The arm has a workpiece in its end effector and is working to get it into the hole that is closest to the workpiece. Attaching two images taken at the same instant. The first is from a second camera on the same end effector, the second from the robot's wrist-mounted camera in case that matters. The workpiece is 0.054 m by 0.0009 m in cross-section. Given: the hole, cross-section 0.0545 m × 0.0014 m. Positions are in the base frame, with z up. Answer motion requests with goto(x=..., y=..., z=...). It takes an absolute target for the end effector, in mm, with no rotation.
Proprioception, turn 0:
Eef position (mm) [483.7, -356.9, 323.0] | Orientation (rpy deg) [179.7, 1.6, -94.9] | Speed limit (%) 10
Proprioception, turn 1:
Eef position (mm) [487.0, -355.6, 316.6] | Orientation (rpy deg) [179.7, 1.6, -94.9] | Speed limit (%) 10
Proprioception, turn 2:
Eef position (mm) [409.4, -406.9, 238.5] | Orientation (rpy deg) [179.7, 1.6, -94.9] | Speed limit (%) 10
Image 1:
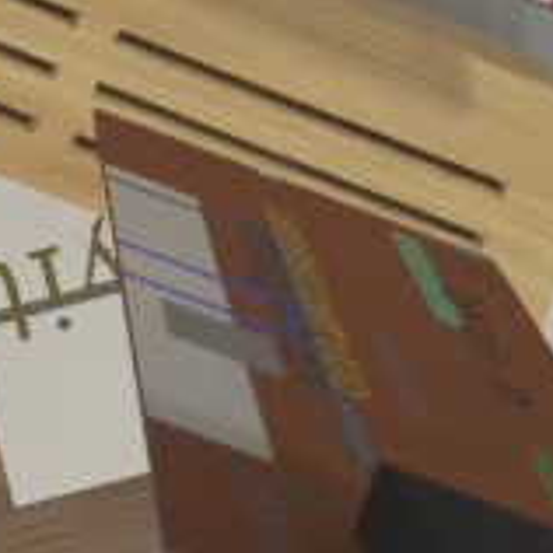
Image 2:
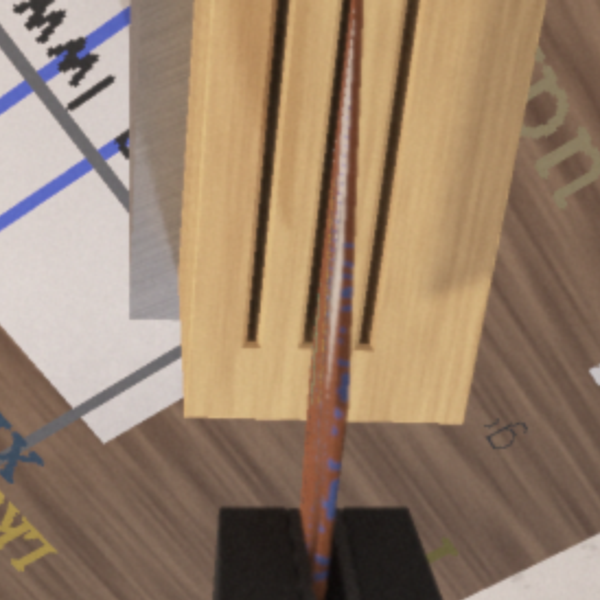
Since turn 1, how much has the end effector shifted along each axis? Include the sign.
[-77.6, -51.3, -78.1]
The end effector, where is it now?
[409.4, -406.9, 238.5]
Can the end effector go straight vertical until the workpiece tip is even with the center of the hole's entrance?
goto(x=409.4, y=-406.9, z=229.2)
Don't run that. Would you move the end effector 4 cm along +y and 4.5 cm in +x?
goto(x=454.4, y=-366.9, z=238.5)
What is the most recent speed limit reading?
10%
